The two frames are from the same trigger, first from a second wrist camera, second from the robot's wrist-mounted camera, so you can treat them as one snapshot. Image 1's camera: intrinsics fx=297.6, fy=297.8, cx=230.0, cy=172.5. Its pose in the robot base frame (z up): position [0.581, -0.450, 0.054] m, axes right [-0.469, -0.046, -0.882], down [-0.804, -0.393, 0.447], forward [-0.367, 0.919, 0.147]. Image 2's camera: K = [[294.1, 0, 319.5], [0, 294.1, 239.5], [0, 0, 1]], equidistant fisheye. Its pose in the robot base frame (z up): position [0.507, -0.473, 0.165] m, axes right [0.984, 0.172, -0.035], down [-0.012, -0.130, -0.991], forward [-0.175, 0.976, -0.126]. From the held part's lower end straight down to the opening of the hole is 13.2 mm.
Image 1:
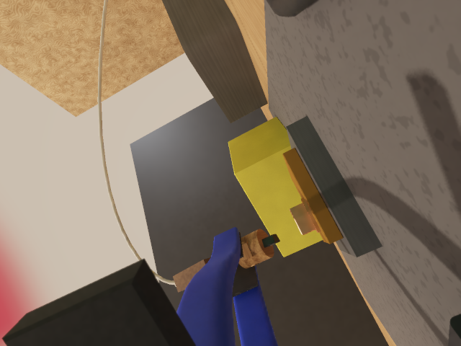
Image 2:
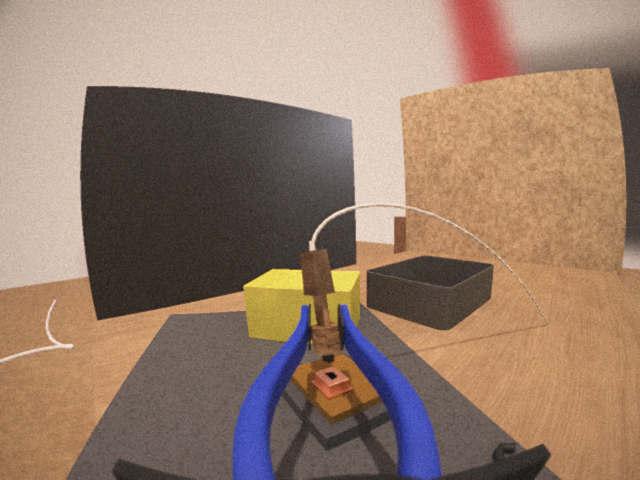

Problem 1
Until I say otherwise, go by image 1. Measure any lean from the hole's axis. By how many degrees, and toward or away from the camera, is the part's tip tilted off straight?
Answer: 14 degrees, toward the camera.

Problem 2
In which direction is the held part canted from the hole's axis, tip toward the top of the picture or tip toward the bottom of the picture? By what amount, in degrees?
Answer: 0 degrees

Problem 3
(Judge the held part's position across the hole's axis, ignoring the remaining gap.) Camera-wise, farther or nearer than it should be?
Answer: Nearer

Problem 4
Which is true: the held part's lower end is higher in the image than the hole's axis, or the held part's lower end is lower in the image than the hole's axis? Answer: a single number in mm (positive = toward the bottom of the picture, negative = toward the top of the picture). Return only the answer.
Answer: 2.8
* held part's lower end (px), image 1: (276, 238)
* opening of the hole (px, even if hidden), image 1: (296, 222)
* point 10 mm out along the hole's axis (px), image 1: (279, 230)
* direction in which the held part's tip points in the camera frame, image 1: [0.80, -0.48, -0.37]
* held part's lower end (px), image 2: (329, 361)
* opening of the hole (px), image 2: (331, 375)
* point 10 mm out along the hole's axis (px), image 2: (331, 362)
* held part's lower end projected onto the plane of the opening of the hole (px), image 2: (329, 378)
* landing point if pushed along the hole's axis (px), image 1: (298, 227)

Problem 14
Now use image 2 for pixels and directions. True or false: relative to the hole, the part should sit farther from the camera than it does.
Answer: True

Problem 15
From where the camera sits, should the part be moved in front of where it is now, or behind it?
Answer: behind
